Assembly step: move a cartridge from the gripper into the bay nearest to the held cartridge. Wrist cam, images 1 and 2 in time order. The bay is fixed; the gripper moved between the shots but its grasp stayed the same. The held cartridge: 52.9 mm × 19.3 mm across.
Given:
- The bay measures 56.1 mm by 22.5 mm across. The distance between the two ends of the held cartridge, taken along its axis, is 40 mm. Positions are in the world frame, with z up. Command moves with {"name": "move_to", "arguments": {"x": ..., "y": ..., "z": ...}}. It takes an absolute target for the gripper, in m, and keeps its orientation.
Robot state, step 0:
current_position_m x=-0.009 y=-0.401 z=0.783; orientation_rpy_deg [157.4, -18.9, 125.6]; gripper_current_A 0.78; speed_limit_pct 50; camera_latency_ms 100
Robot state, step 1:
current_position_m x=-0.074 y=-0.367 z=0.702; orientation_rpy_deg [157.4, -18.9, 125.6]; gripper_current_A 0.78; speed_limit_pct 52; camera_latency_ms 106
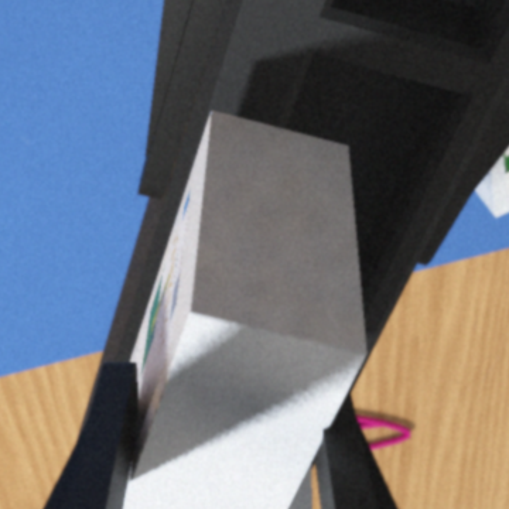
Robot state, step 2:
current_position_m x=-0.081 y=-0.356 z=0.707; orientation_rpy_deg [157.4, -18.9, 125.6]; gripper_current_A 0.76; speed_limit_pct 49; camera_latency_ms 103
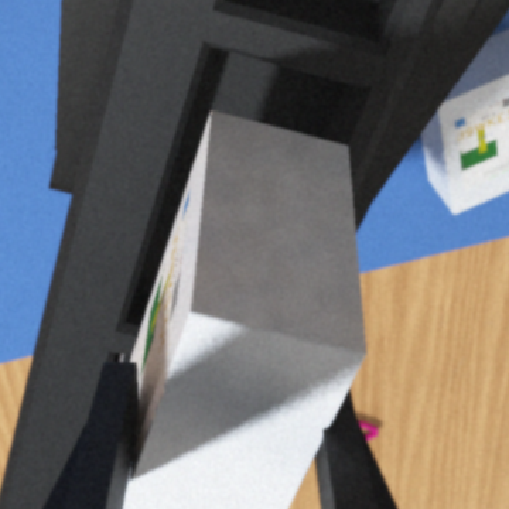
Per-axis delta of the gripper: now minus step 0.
x=-0.072 y=0.045 z=-0.076
